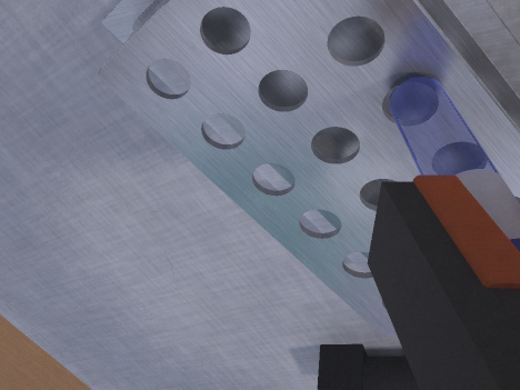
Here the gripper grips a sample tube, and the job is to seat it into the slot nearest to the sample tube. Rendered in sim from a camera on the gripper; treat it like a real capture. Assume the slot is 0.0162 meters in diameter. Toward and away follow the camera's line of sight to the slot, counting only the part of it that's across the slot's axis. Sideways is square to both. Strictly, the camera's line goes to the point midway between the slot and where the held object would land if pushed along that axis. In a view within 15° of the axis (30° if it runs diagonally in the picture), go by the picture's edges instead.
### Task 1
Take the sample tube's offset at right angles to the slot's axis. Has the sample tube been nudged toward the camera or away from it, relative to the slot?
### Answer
Toward it
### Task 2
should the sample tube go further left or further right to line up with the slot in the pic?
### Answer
further left
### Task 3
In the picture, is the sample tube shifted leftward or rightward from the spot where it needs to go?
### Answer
It's shifted rightward.
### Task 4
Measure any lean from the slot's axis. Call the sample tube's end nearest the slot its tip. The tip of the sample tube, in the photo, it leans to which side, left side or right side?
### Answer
left
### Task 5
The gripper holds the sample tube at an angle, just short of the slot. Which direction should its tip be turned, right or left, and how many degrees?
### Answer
Right, 12 degrees
